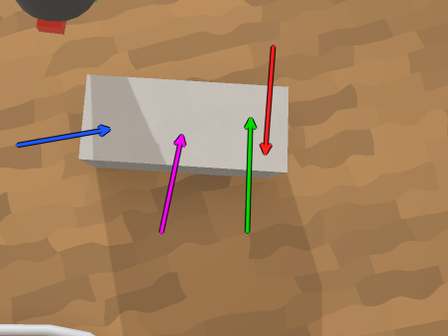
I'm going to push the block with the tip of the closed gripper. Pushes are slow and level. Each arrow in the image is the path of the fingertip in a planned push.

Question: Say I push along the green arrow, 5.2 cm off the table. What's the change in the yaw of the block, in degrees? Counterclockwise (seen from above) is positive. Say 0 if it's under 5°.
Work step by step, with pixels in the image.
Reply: The push goes from (247, 231) to (250, 119).
In the image, it goes mostly up.
The center of mass is at (183, 130). Projected to the push's height, it's at (184, 124).
The push's line passes right of the center of mass.
Pushing up, right of the center of mass, turns it counterclockwise.
Answer: 27
